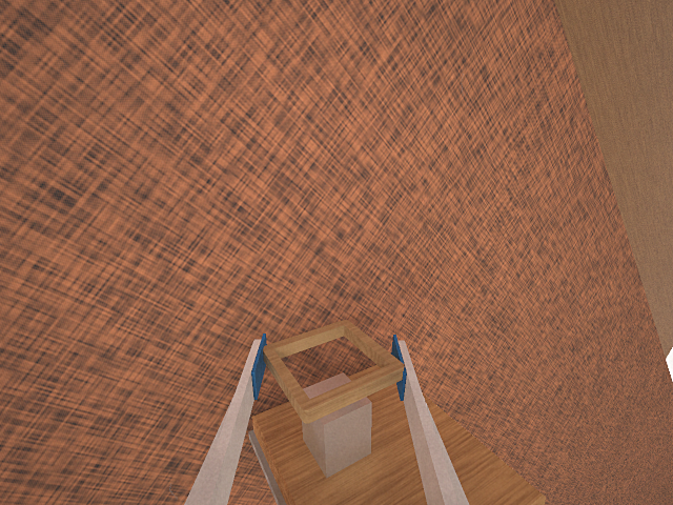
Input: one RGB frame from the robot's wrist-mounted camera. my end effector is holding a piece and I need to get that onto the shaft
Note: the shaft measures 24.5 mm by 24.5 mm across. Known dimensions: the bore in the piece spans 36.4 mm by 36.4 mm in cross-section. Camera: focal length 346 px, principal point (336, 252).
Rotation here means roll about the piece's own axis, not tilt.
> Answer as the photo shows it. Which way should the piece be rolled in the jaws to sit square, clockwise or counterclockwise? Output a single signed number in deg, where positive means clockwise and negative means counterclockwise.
30
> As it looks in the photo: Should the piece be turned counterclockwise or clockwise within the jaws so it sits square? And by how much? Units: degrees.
30° clockwise
